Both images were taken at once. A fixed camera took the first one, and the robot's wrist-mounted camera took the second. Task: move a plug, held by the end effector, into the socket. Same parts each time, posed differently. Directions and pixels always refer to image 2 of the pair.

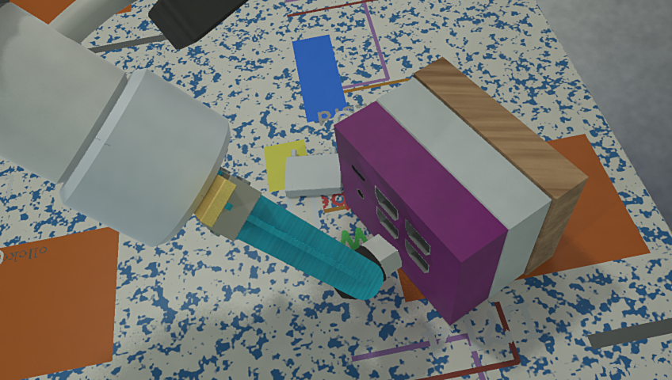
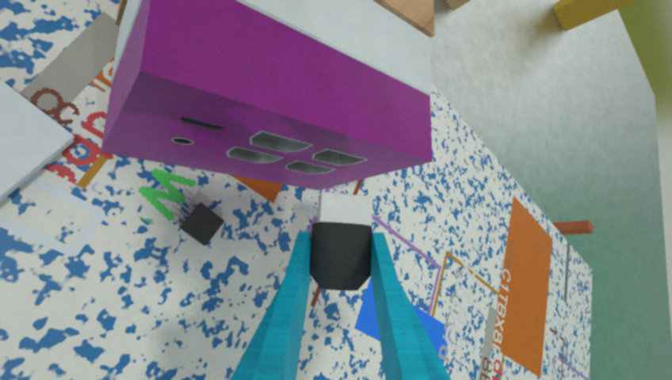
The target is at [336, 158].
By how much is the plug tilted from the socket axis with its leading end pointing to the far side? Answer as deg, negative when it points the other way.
0

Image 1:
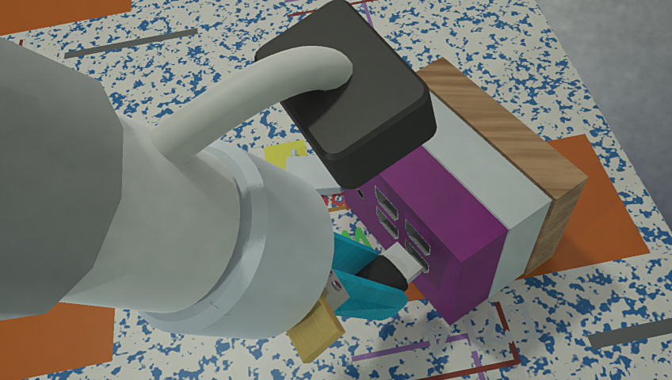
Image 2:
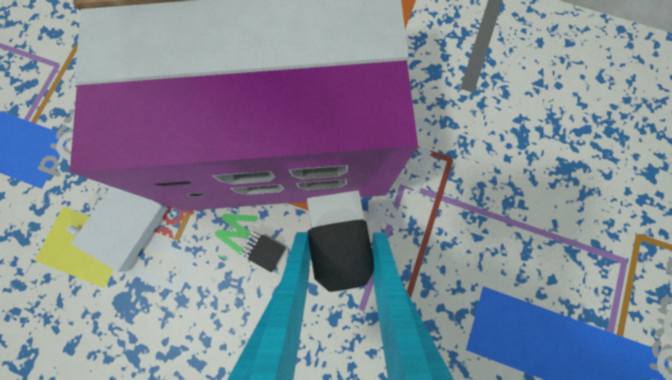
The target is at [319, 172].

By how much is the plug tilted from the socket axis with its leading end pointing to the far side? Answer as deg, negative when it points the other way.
0

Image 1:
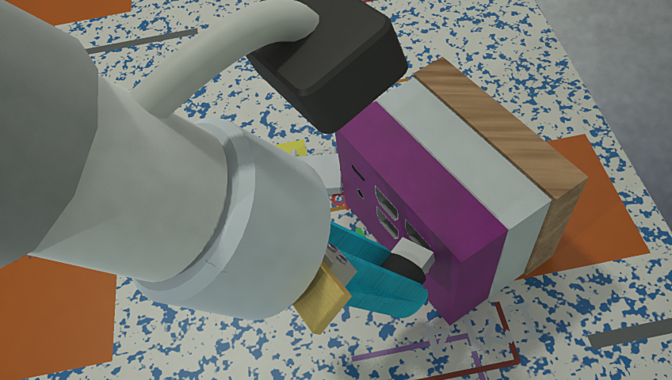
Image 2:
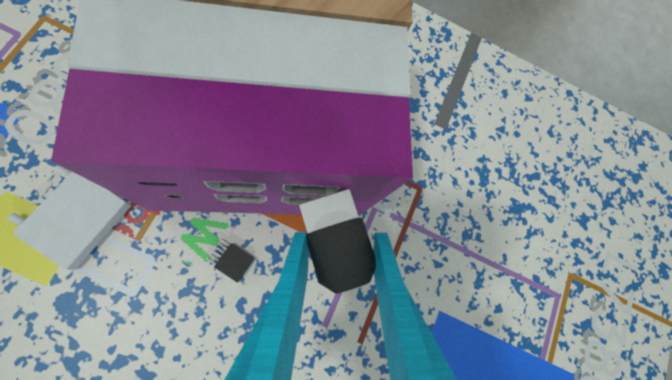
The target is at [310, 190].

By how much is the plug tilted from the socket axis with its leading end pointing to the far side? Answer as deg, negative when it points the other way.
-2

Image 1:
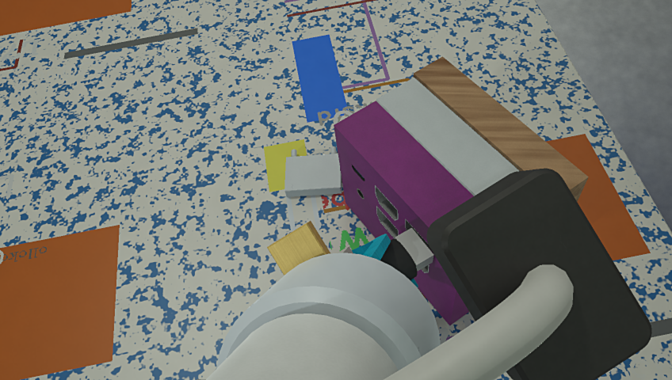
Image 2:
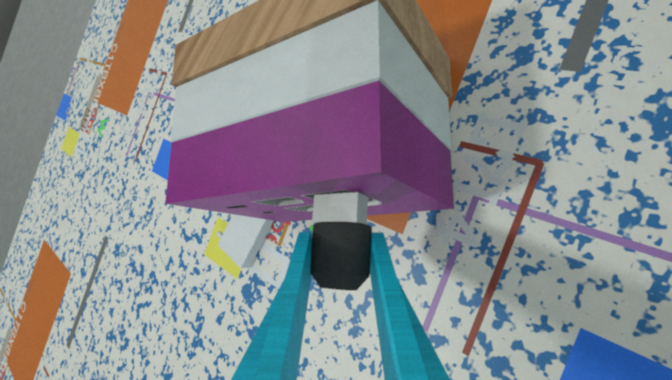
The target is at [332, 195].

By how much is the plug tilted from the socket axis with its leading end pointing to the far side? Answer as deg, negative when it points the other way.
+1

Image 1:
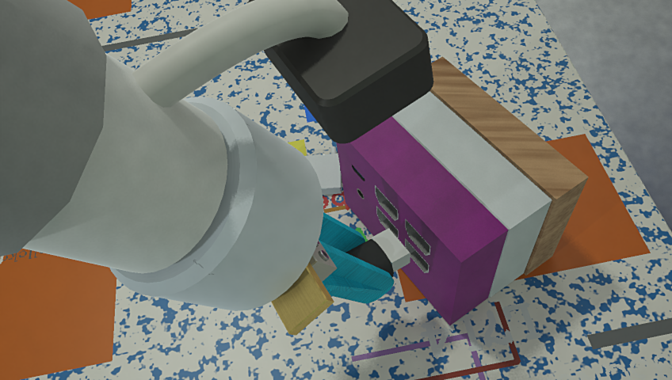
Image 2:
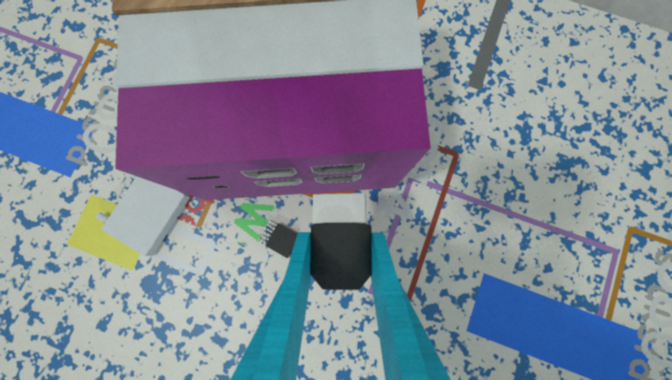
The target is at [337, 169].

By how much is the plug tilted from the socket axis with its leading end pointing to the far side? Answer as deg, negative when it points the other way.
+3

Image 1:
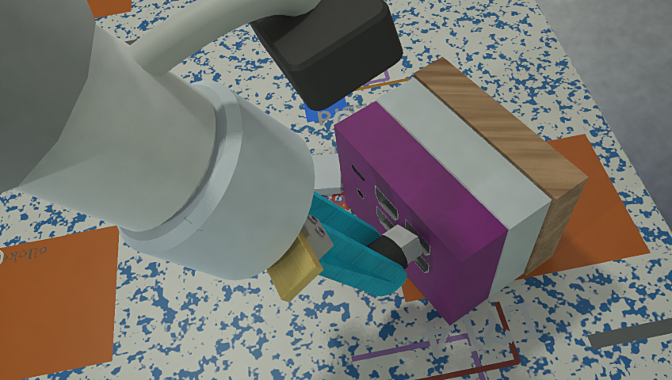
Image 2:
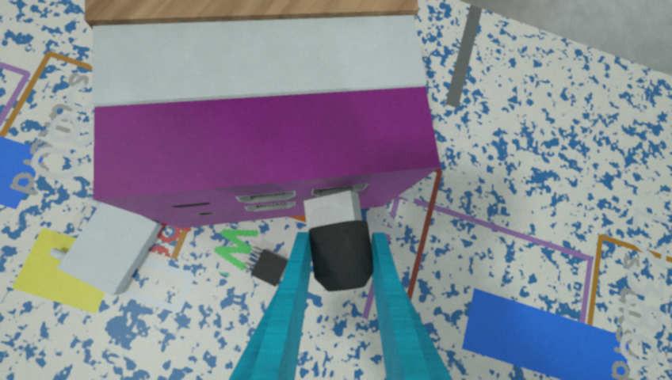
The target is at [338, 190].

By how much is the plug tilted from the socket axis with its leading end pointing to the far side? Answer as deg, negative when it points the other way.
0
